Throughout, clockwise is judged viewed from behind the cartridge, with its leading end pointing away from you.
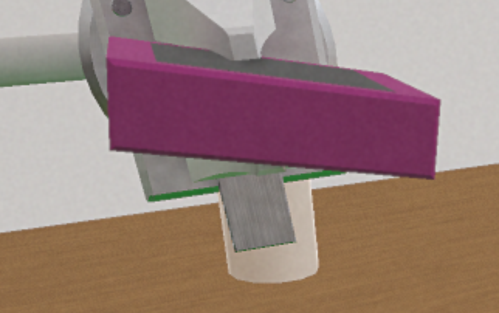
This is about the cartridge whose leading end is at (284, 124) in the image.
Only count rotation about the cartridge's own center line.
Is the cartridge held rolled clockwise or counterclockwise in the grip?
Counterclockwise

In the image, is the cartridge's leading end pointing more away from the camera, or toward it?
Toward

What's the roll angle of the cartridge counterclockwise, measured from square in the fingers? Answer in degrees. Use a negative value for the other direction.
+13
